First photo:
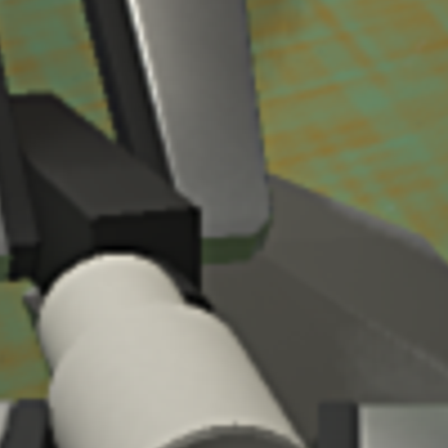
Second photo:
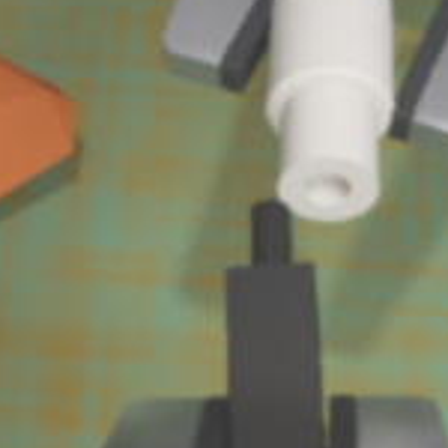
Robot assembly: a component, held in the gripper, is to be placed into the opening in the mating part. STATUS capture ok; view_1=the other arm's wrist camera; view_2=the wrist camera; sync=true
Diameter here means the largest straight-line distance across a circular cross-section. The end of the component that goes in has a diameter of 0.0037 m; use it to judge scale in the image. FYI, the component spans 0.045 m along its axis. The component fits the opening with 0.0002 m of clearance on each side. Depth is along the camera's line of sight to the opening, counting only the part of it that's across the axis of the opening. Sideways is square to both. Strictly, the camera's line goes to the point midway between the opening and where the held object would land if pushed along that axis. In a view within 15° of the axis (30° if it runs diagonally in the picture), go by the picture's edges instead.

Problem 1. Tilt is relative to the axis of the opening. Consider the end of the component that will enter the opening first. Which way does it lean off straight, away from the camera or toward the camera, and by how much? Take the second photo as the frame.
Toward the camera, 8°
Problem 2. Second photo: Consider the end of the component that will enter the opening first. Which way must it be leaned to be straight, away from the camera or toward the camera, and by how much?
Away from the camera, 8°
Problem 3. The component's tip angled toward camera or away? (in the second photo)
toward
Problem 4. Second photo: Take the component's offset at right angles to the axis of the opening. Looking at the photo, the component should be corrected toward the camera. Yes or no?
Yes
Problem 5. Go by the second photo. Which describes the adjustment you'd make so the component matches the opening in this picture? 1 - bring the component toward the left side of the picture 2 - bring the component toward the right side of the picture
2
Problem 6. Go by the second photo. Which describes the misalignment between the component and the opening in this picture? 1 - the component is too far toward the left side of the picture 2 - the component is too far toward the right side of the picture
1
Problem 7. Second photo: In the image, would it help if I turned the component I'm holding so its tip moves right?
Yes
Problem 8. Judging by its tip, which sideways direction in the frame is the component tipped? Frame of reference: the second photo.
Left
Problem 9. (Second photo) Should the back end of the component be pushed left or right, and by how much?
Left, 4°
